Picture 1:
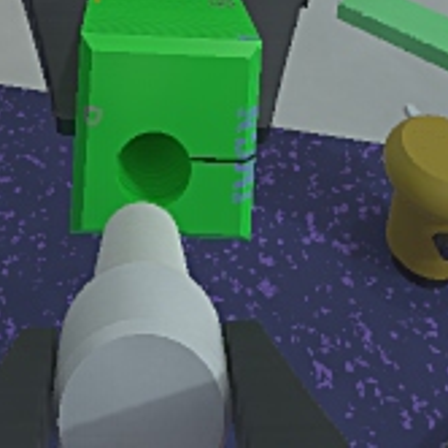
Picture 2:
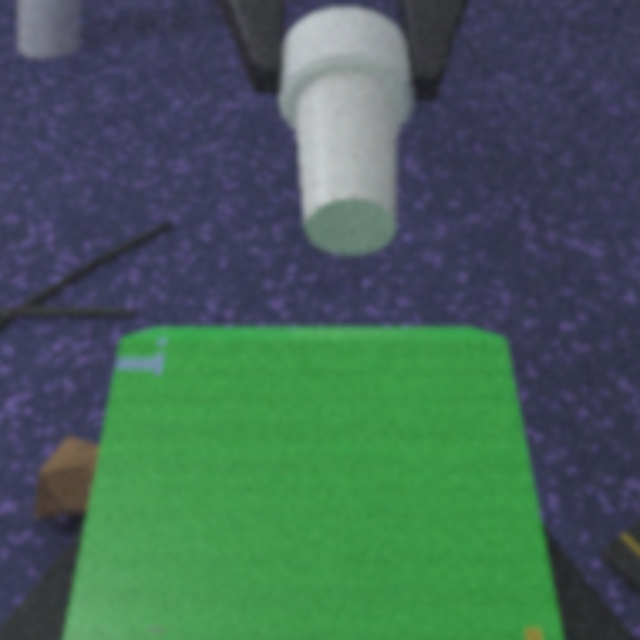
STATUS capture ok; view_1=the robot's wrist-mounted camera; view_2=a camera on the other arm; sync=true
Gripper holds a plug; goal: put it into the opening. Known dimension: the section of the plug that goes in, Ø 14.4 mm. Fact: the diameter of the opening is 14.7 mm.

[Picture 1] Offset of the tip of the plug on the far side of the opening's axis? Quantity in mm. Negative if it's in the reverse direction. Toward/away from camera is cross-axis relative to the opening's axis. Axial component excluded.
-2.7

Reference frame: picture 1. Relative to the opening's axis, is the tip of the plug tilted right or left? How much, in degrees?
0°

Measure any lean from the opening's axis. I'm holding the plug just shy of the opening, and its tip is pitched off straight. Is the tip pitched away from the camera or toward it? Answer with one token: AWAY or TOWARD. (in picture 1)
AWAY

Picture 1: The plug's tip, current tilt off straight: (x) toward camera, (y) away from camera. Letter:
y
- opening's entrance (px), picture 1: (153,169)
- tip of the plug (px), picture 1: (140,241)
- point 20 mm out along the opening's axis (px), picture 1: (156,234)
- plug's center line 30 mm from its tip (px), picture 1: (141,400)
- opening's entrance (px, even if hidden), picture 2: (333,451)
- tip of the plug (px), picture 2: (350,227)
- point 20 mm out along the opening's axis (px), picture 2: (330,281)
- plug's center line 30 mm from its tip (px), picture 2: (345,61)
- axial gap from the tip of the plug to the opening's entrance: 26.1 mm
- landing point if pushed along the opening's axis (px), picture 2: (359,439)
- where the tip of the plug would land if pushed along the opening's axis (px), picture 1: (139,156)

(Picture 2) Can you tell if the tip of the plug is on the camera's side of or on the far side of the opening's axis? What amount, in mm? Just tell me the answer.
camera's side, 2.4 mm

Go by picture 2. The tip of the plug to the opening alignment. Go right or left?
left

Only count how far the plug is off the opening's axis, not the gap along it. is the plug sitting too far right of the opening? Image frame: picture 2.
yes
